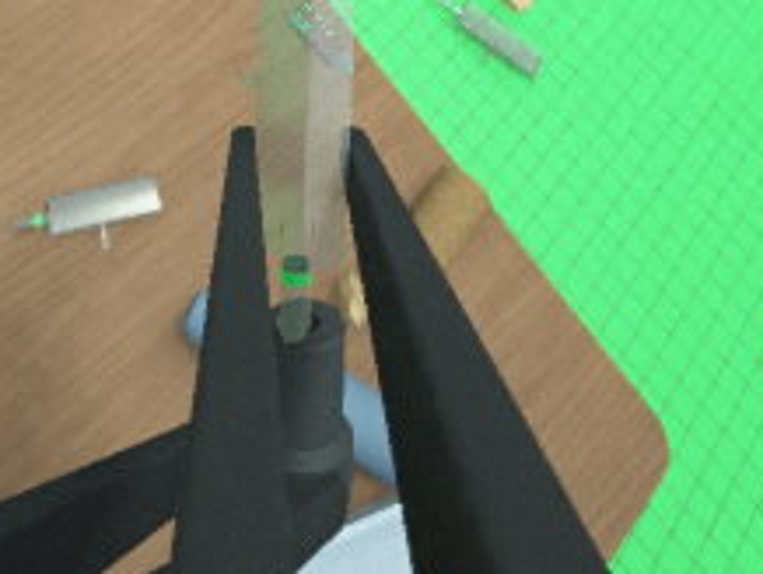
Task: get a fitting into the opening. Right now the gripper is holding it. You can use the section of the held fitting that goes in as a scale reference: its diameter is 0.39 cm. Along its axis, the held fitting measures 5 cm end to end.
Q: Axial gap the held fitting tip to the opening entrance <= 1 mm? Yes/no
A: yes
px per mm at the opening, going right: 7.5
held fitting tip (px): (293, 337)

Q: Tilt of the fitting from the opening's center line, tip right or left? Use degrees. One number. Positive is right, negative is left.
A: -1
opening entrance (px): (305, 321)
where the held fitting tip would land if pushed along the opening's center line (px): (293, 341)

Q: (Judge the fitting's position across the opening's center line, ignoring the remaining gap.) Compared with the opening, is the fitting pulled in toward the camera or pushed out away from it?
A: Pulled in
